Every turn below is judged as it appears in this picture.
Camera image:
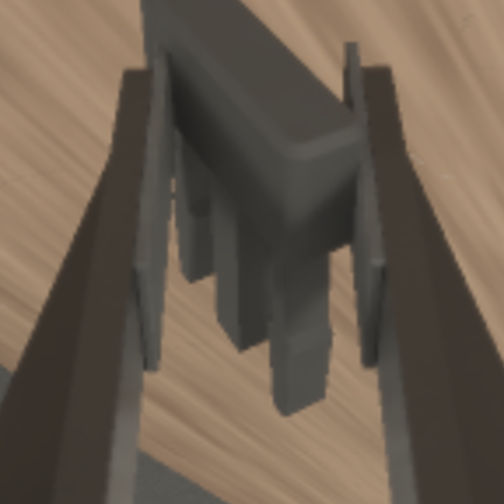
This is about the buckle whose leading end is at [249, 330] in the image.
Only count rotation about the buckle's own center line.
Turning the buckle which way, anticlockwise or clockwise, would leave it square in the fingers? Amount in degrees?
Clockwise, 29°

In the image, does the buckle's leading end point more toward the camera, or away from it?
Away
